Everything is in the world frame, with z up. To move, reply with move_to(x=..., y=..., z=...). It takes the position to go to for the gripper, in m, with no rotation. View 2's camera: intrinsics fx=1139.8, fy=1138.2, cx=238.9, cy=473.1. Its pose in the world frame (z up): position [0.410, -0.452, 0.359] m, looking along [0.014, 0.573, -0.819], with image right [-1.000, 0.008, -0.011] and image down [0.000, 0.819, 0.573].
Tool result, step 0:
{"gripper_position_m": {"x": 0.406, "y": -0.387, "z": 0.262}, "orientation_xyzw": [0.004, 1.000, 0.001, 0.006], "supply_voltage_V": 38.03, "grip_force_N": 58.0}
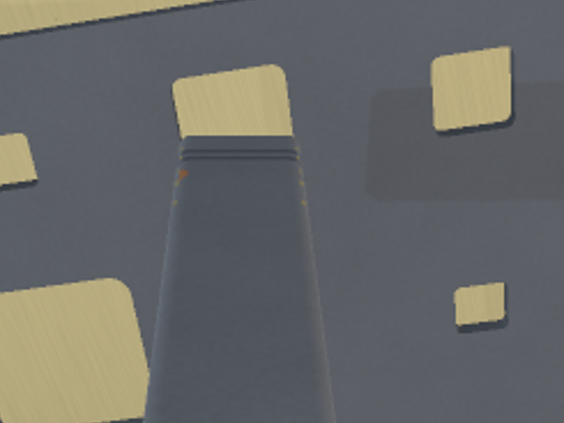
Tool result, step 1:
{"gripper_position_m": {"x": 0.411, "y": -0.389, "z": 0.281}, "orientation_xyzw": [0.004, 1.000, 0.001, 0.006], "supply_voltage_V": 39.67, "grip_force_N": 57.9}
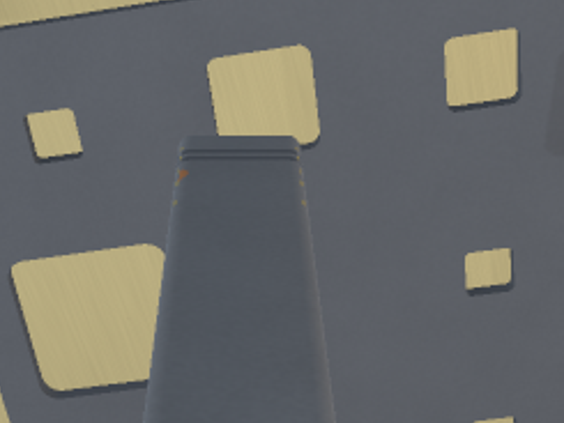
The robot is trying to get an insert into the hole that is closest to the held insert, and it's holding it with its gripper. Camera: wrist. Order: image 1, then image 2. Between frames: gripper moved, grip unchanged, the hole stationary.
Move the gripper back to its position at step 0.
move_to(x=0.406, y=-0.387, z=0.262)
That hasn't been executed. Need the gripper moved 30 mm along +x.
move_to(x=0.441, y=-0.389, z=0.281)
